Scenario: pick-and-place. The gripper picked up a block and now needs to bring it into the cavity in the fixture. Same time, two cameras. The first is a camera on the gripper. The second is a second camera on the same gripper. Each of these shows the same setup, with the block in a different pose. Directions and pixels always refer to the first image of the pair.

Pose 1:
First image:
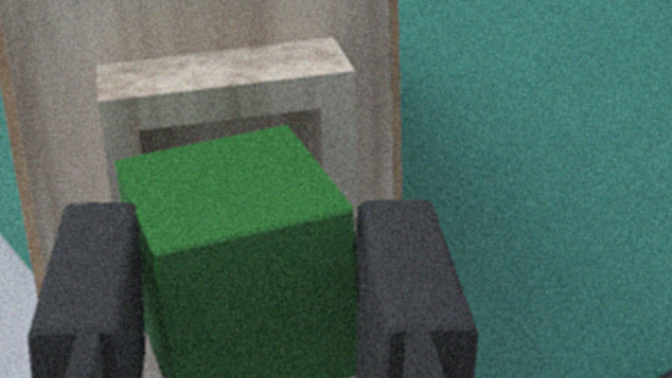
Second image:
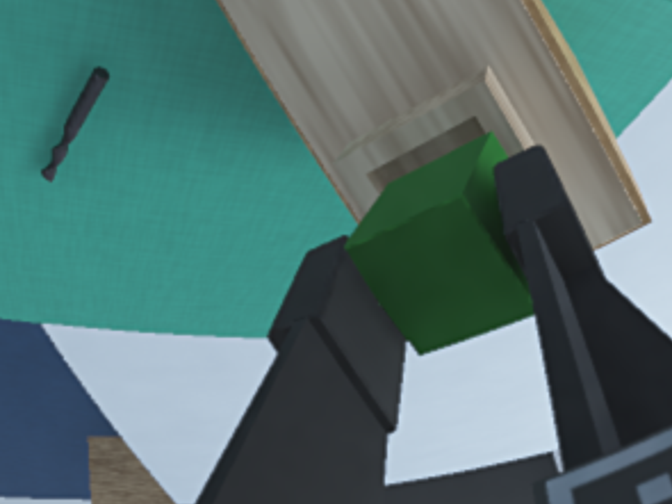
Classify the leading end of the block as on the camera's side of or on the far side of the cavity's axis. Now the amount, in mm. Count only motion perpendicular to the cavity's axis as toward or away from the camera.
camera's side, 2.2 mm

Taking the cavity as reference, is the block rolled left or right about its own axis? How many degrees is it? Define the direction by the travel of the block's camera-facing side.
left, 1.4°
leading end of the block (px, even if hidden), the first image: (210, 218)
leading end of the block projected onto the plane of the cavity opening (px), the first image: (205, 196)
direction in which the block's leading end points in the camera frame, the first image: [-0.25, -0.38, 0.89]
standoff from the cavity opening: 7.8 mm

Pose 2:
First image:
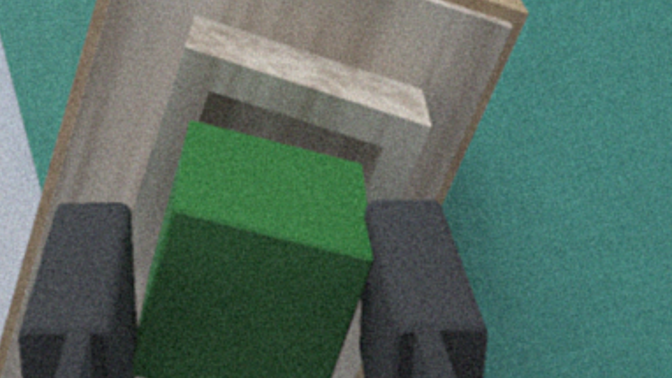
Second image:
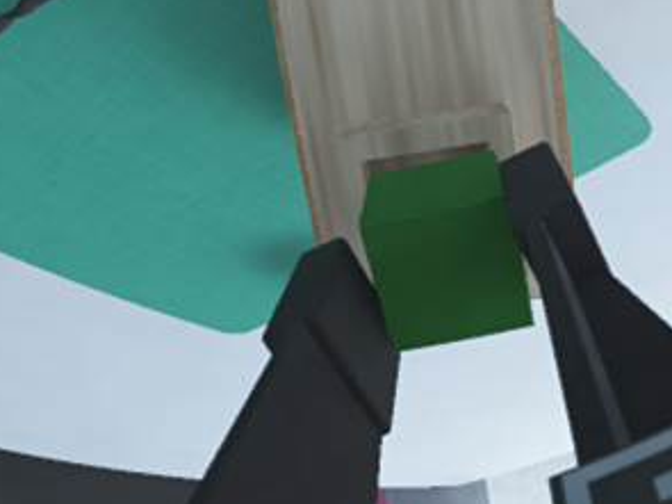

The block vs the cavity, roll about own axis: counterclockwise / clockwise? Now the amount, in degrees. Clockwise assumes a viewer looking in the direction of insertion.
counterclockwise, 3.2°

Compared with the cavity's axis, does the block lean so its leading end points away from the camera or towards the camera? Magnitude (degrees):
away, 0.1°
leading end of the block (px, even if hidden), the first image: (252, 216)
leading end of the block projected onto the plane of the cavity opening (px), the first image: (255, 195)
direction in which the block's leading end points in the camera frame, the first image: [0.05, -0.40, 0.92]
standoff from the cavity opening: 7.3 mm

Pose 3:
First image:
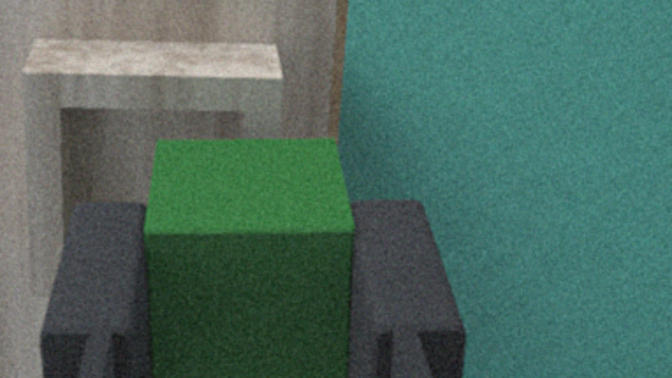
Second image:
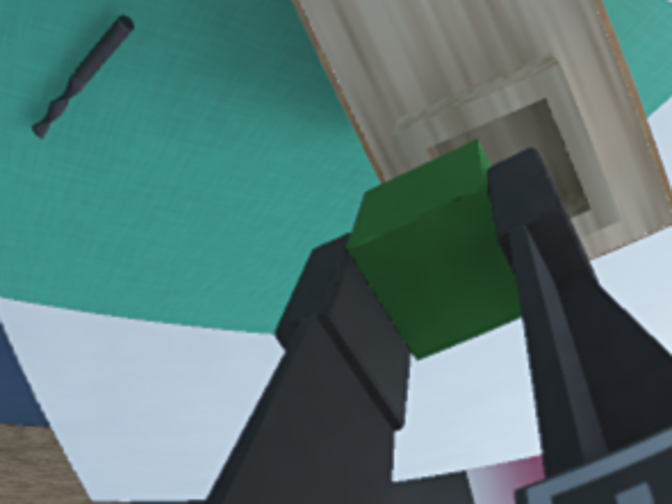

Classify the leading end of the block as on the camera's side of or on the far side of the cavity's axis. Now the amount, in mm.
far side, 0.6 mm

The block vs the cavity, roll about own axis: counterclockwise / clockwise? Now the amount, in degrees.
counterclockwise, 2.6°

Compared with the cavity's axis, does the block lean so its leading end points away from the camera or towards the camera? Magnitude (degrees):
0.0°
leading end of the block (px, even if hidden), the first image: (246, 216)
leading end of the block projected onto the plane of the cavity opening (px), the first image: (244, 195)
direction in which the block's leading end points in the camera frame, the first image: [0.00, -0.39, 0.92]
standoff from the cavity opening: 7.6 mm
